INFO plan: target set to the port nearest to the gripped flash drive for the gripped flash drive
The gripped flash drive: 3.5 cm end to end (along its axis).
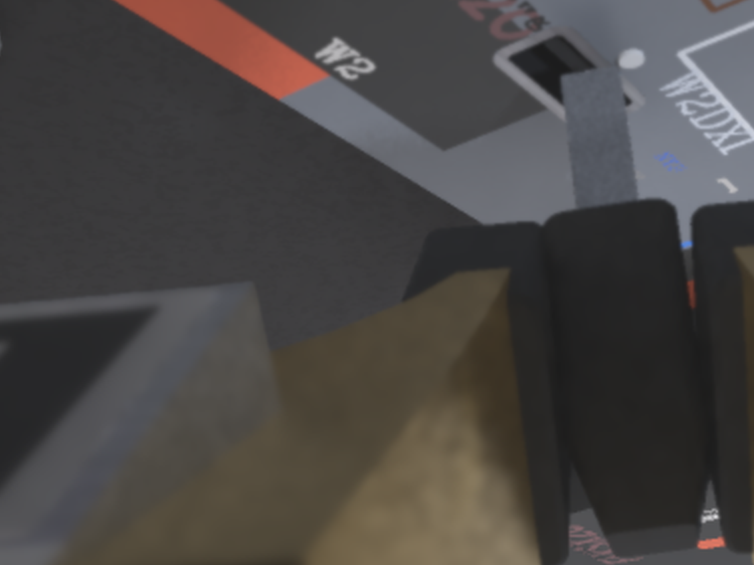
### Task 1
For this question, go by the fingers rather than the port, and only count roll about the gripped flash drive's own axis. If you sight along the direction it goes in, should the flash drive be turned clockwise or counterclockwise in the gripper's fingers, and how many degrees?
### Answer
Clockwise, 3 degrees
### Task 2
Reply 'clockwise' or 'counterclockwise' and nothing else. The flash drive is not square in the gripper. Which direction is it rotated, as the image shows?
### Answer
counterclockwise
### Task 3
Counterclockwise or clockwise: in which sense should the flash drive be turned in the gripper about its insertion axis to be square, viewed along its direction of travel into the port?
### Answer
Clockwise
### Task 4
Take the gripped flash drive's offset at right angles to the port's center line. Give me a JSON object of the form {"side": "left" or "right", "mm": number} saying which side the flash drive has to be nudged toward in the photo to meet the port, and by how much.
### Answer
{"side": "left", "mm": 1.7}
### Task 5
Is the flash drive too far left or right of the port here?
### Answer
right
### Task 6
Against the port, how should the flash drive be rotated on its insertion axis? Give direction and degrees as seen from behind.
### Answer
Anticlockwise 23°
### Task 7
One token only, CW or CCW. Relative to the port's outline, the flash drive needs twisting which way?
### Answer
CCW
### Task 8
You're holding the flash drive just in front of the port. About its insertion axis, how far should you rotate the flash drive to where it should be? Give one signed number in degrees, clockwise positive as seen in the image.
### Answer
-23°
